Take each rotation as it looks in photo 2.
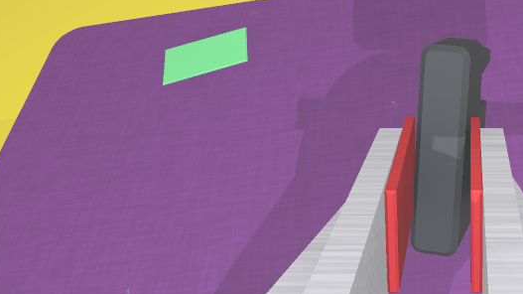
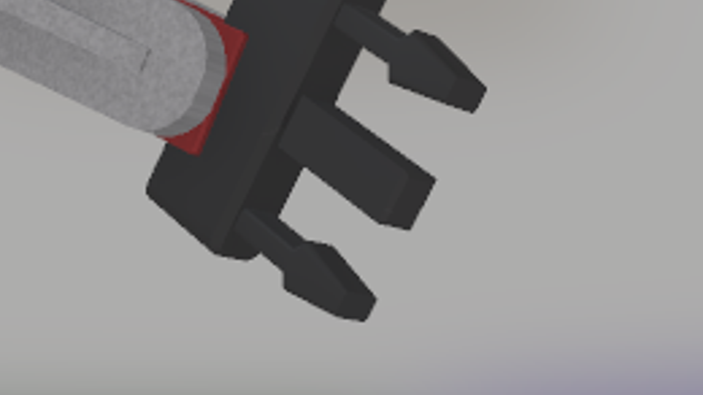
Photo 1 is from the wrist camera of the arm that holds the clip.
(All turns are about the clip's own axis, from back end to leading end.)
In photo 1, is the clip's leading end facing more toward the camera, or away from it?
Away

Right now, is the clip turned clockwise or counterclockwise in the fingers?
Counterclockwise

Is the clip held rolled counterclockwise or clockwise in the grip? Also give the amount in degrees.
3.9 degrees counterclockwise
